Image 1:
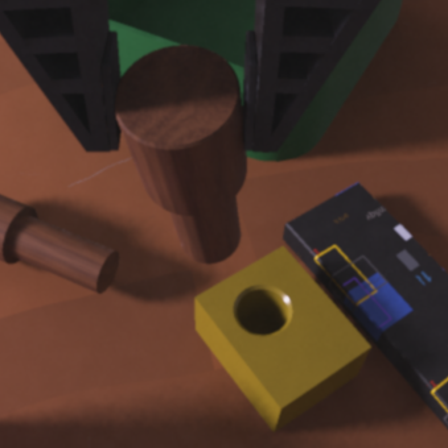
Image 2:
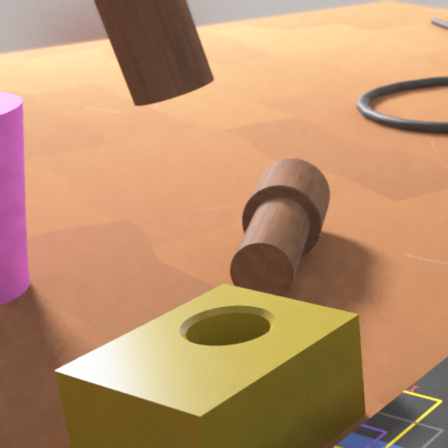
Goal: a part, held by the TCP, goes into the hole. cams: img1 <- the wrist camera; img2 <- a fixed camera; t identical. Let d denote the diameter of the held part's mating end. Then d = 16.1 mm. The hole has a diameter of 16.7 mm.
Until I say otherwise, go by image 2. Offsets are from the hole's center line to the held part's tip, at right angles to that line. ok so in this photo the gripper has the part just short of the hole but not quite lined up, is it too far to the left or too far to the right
too far to the left

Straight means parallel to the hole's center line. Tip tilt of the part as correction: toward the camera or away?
As correction, the tip should be tilted 4° away from the camera.

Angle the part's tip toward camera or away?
away

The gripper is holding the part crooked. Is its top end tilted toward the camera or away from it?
away

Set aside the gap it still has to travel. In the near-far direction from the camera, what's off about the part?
It's too far from the camera.

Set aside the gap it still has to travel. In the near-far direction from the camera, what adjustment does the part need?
Move it nearer the camera.

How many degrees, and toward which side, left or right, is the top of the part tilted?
13 degrees, left
